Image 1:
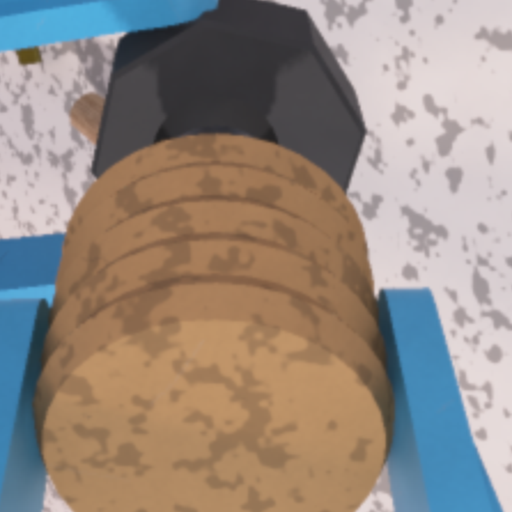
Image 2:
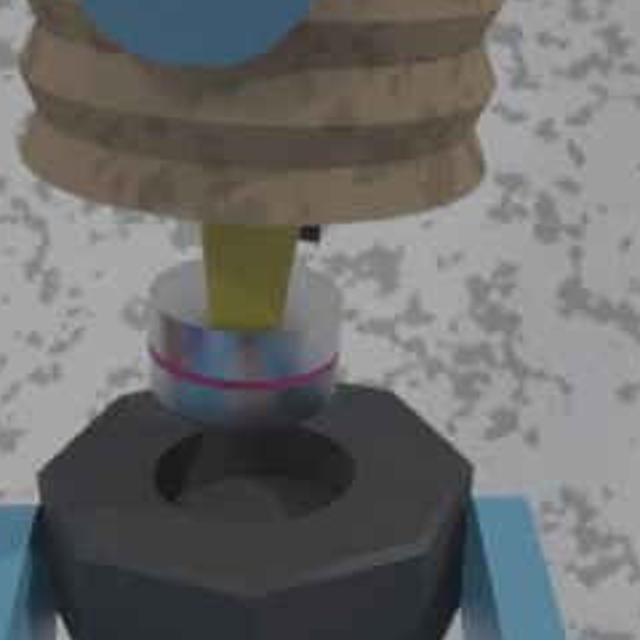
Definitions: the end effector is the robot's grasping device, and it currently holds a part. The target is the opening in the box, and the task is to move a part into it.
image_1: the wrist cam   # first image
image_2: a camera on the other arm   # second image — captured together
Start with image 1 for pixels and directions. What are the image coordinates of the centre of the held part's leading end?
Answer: [215, 175]

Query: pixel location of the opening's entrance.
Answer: [215, 154]

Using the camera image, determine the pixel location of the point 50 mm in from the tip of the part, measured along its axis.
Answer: [214, 430]

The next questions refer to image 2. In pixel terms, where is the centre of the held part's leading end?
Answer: [242, 387]

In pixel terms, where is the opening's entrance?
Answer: [254, 469]

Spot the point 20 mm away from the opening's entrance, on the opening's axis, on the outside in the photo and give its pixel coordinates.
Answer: [248, 261]

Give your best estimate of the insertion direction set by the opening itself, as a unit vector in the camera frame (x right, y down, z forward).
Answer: [0.02, 0.81, 0.58]

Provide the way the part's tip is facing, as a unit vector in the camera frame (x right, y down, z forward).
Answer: [-0.05, 0.80, 0.59]

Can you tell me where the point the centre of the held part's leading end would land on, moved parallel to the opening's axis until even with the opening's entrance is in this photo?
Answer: [245, 469]

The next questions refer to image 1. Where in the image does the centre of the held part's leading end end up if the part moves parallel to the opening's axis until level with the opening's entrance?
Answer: [215, 149]

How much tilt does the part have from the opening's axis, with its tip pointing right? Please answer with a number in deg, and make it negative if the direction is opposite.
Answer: 0

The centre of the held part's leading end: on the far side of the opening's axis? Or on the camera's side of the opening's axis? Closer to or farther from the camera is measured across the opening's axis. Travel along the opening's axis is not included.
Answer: Camera's side

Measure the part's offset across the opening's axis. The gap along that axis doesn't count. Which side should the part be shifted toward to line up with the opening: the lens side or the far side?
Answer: the far side

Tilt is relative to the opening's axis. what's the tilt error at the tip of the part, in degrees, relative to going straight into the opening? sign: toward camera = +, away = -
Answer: +4°

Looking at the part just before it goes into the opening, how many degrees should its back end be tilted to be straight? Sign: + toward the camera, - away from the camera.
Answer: +4°
